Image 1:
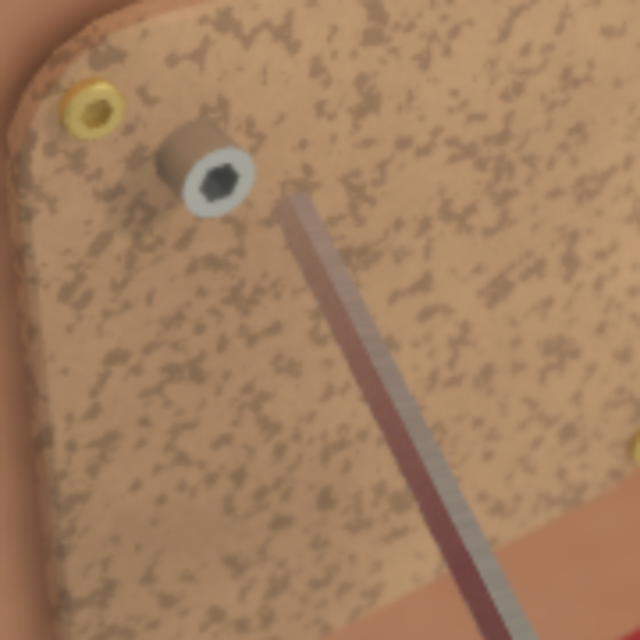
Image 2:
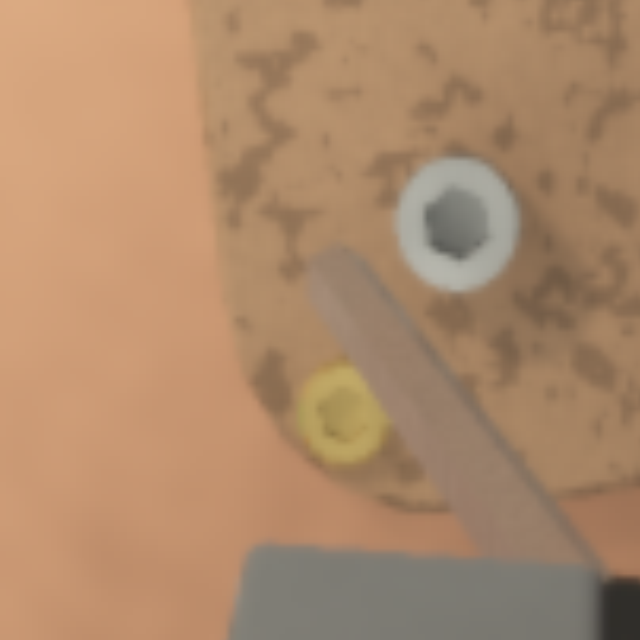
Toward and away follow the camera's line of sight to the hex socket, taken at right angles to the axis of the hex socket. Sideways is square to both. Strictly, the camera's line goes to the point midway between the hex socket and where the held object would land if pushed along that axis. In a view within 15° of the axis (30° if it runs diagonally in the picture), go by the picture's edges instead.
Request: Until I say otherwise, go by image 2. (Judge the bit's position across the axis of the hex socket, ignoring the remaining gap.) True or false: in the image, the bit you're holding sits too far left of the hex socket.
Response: True
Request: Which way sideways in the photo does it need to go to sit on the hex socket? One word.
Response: right
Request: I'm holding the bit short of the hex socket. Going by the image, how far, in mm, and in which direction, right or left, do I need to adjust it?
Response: 5 mm, right
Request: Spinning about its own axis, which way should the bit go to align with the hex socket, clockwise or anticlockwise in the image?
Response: It should go anticlockwise.
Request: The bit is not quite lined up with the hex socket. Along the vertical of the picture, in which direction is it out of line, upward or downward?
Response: Downward
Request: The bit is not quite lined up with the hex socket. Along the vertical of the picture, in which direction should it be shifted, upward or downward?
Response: Upward
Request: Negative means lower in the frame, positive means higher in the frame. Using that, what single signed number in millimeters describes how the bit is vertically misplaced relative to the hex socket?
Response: -1 mm
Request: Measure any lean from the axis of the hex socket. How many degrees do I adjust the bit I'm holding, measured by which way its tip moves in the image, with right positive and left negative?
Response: 14°
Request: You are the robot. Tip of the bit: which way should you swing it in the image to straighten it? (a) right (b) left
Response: a
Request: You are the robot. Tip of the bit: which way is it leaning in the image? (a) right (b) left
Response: b
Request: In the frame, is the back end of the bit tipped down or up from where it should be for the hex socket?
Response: down
